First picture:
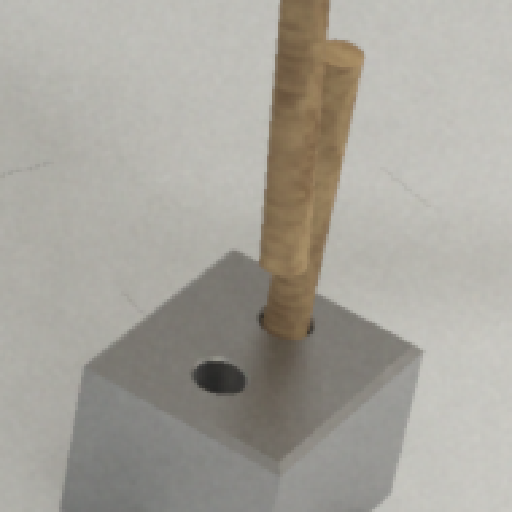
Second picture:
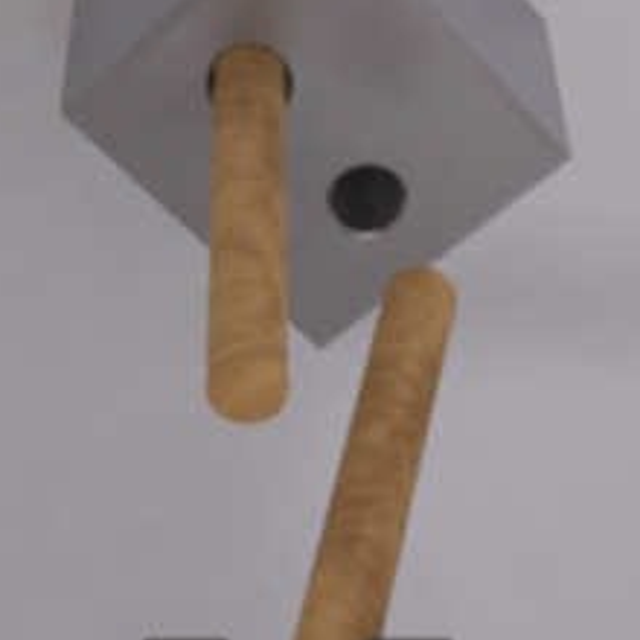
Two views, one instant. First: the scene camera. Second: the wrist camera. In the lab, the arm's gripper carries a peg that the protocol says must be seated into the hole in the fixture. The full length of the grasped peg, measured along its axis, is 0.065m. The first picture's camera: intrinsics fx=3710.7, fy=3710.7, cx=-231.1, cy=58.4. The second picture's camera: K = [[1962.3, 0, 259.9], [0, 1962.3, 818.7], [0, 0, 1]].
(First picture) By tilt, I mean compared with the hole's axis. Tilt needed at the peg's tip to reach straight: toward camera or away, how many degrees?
Away, 10°
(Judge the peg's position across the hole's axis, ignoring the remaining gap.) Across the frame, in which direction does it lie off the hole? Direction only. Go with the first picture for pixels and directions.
right
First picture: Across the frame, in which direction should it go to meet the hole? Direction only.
left
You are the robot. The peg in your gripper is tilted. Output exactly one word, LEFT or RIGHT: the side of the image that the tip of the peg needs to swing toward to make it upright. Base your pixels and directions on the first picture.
LEFT
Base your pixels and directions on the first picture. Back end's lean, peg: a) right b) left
b
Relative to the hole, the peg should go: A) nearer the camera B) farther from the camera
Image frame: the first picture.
B
